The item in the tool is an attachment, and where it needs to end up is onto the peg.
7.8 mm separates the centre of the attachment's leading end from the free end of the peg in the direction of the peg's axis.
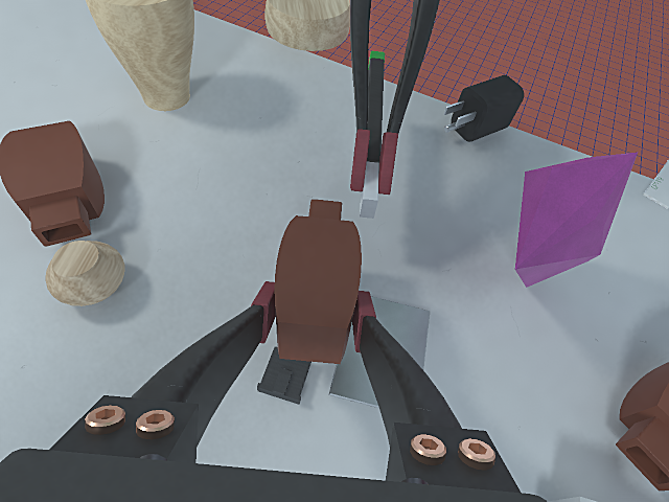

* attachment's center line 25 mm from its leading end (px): [320, 255]
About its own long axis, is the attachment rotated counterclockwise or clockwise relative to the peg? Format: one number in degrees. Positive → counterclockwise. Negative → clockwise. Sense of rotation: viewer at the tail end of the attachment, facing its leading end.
0
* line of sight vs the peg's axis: 53°
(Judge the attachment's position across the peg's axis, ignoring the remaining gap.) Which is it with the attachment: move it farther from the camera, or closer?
Move it farther from the camera, 1.3 mm.
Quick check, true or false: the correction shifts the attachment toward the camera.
False
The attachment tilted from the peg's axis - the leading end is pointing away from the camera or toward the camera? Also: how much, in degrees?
9° away
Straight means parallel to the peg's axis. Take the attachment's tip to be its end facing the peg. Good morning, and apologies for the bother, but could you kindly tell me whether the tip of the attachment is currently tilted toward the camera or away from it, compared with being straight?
Away
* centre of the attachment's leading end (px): [325, 216]
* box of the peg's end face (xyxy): [359, 198, 378, 218]
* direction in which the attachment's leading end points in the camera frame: [0.07, -0.77, 0.64]
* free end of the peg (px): [368, 208]
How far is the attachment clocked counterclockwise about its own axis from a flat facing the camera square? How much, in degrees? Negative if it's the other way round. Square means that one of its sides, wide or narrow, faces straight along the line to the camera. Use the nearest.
1
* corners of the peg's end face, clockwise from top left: [362, 198], [378, 200], [373, 218], [359, 216]
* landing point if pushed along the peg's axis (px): [326, 204]
